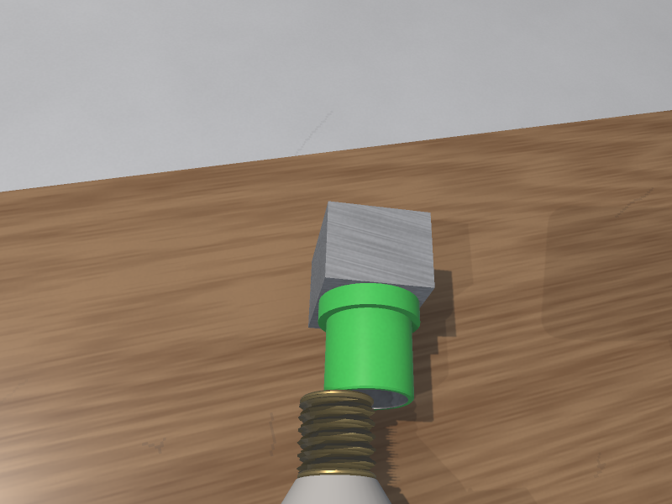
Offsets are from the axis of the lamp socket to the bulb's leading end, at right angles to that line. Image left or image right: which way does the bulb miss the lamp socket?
Image left

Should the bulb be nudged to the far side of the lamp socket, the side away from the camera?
Yes
